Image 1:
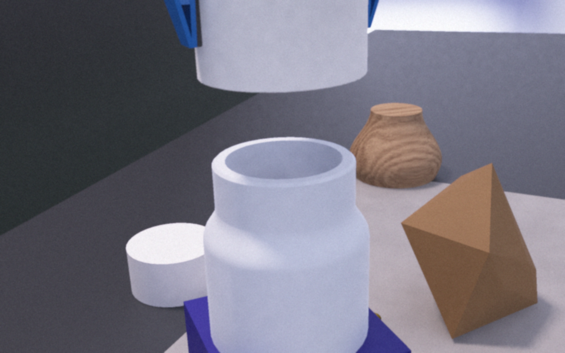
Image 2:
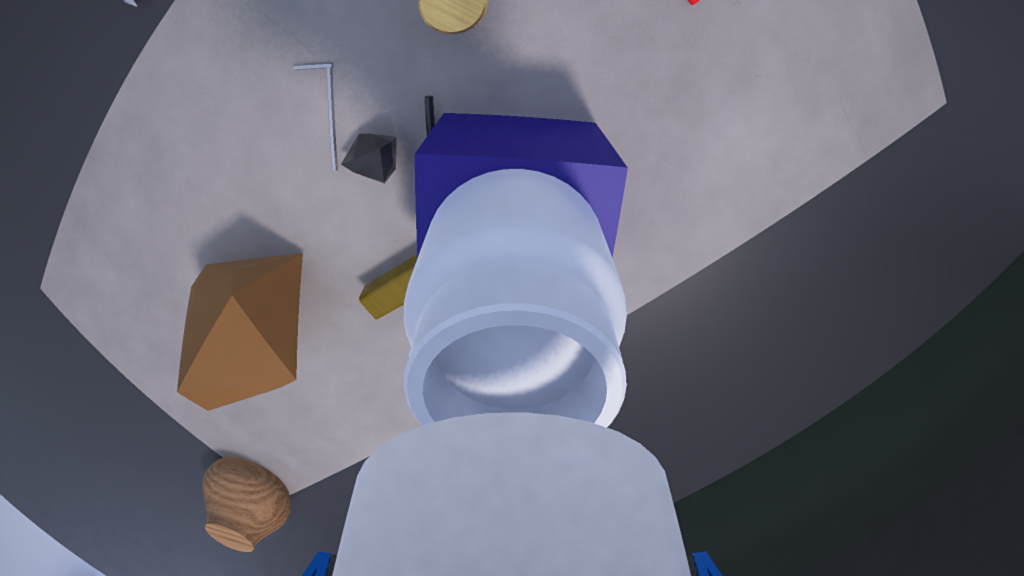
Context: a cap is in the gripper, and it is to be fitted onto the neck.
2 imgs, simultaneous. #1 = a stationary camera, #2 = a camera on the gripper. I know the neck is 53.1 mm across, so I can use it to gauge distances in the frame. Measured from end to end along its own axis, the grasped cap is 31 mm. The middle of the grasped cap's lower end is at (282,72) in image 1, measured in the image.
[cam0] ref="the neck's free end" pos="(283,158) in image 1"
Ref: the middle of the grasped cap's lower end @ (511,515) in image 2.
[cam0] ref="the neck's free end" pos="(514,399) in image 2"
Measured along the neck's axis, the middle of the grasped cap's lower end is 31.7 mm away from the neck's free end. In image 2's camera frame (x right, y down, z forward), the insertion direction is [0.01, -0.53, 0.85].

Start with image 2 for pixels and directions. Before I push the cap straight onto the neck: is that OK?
Yes. It's lined up and straight, so guide it straight on.

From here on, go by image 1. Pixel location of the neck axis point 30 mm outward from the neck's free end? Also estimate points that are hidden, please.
(280,77)

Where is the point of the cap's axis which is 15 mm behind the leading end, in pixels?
(280,29)

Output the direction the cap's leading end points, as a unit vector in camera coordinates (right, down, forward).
[0.04, 0.93, 0.36]

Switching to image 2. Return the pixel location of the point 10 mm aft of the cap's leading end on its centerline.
(511,561)

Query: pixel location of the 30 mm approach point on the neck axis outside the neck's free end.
(514,508)

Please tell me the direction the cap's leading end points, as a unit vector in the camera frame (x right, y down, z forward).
[0.00, -0.53, 0.85]

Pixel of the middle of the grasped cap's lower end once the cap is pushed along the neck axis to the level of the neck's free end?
(512,399)

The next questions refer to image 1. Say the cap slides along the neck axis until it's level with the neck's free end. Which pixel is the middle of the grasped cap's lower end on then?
(284,157)
